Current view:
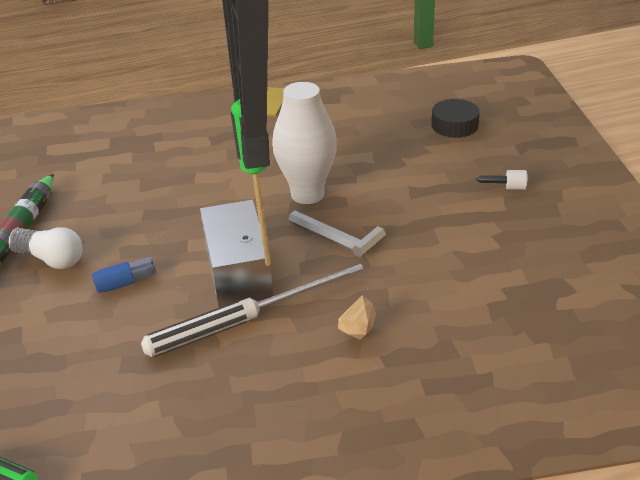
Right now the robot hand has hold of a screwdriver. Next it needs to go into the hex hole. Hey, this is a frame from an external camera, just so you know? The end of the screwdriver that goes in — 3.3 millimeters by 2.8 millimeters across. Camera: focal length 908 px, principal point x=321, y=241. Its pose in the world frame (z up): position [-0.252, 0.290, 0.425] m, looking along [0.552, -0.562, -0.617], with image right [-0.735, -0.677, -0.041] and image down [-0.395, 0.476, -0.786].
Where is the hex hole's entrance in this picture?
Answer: x=245, y=237
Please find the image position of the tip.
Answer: x=268, y=264
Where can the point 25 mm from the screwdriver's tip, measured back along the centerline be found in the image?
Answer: x=263, y=231
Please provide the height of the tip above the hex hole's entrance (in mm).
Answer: 2.8
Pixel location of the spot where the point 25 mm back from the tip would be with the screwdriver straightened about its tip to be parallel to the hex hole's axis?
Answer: x=265, y=231
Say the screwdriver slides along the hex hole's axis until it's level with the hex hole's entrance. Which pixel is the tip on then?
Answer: x=268, y=267
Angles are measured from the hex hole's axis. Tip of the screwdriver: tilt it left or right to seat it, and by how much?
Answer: Left by 2°
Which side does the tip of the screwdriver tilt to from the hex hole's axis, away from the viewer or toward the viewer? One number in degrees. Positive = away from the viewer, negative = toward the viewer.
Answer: 0
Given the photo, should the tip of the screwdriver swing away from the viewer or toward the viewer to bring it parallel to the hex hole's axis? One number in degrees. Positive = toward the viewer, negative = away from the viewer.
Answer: 0
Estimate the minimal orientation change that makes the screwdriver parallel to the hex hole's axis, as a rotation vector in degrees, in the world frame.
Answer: [2, -1, 0]
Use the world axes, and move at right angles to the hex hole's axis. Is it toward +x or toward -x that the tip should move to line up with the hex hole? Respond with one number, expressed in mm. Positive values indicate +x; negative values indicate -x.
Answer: 32.4
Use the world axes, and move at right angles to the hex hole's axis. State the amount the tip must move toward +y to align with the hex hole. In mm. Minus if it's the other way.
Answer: -11.6
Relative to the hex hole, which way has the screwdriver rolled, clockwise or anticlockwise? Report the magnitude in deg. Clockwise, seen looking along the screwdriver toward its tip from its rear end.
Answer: Unclear from this view: probably between 48 deg clockwise and 25 deg anticlockwise. I'd look again from closer, or from another side.
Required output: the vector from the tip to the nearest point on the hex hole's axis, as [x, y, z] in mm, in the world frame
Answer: [32.4, -11.6, 0.0]
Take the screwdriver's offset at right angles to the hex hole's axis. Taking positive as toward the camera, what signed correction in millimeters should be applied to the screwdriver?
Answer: -32.2 mm
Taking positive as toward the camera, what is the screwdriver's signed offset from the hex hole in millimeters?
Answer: +32.2 mm
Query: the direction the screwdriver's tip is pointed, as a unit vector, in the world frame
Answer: [-0.02, -0.03, -1.00]
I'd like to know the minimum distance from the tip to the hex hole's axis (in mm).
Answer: 34.4
